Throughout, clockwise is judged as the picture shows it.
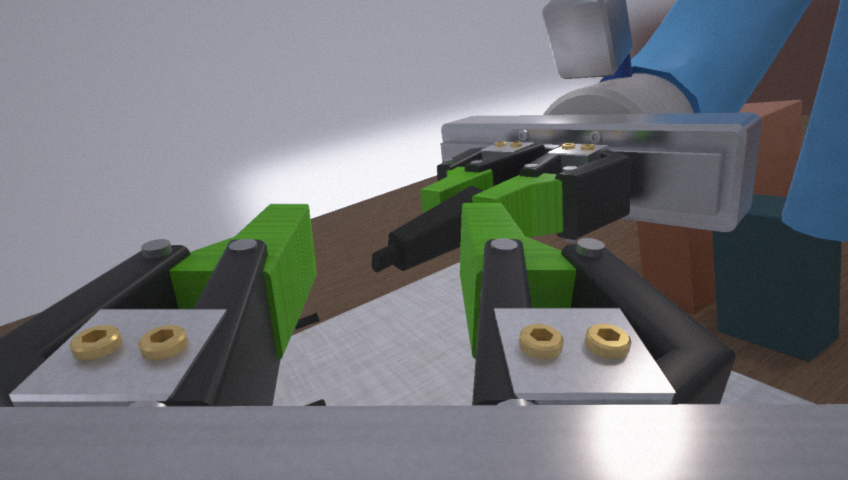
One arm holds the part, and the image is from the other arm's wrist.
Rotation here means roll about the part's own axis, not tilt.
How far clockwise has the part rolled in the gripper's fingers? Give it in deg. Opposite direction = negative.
+17
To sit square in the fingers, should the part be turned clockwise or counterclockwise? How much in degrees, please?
counterclockwise, 17°
